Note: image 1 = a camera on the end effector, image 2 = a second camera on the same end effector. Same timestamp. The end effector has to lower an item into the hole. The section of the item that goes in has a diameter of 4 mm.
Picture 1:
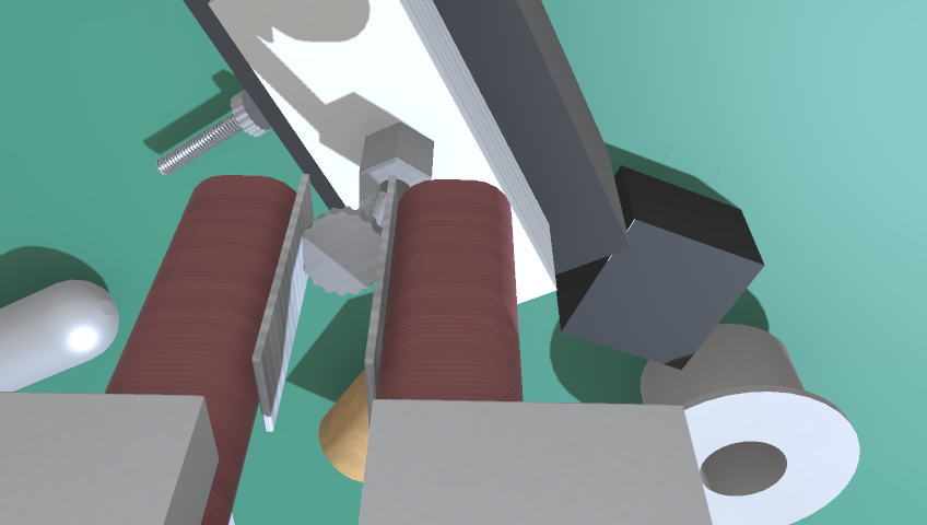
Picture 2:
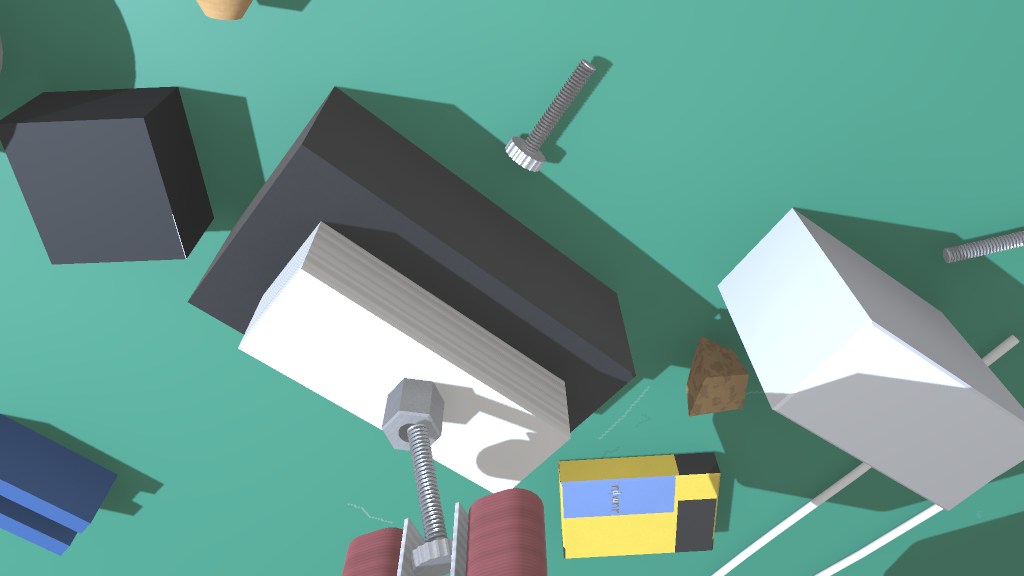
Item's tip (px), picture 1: [380, 204]
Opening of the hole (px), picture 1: [394, 193]
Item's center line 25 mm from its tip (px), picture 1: [345, 250]
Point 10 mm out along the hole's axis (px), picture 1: [389, 236]
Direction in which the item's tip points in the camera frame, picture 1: [0.07, -0.26, 0.96]
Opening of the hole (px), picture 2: [411, 433]
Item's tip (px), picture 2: [417, 428]
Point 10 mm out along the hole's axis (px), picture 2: [406, 471]
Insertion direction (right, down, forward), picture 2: [-0.01, -0.53, 0.84]
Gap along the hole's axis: 0.8 mm
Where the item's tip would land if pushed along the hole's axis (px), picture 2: [417, 425]
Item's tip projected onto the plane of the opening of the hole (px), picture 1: [380, 201]
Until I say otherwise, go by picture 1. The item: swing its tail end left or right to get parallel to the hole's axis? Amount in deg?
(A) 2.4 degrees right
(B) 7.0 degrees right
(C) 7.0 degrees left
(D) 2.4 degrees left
B
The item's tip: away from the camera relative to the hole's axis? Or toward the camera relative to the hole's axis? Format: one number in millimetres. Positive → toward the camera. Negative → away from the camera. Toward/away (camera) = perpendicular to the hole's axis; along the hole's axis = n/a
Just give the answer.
-1.5
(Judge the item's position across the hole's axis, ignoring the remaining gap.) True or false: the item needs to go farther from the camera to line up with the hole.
False
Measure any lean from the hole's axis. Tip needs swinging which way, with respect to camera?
Toward the camera.
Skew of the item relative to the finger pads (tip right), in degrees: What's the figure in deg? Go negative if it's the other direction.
+3.9
